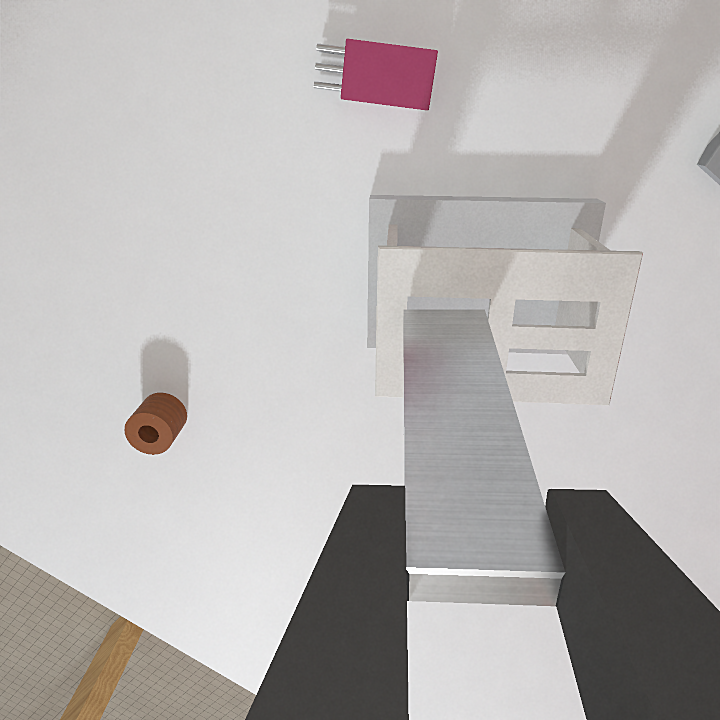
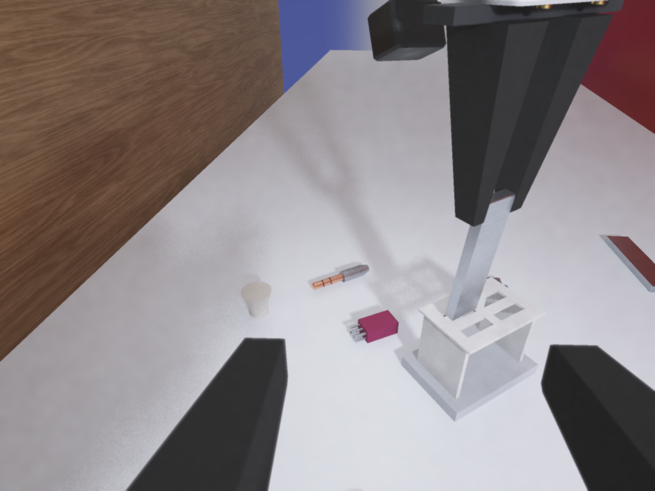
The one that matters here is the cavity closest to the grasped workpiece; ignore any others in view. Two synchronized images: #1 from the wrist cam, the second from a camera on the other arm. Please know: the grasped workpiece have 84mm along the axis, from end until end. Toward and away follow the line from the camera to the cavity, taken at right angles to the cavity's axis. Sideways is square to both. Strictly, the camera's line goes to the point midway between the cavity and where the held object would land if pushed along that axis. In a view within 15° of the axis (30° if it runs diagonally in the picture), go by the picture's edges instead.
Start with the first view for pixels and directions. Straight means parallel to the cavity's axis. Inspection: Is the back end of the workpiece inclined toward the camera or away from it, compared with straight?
The back end is inclined 5° away from the camera.
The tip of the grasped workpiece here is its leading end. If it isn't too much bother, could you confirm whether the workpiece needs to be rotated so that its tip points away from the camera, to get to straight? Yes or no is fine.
Yes
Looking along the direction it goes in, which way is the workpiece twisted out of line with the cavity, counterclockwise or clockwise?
It's twisted 2° counterclockwise out of line.
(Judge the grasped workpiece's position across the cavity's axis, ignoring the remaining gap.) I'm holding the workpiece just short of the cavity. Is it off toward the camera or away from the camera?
It's off away from the camera.
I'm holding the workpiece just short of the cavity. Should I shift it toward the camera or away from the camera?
I should shift it toward the camera.
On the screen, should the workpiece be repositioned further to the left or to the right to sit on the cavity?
It should be repositioned further to the right.
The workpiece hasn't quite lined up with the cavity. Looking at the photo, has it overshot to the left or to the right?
It has overshot to the left.
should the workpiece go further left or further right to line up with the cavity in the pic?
further right
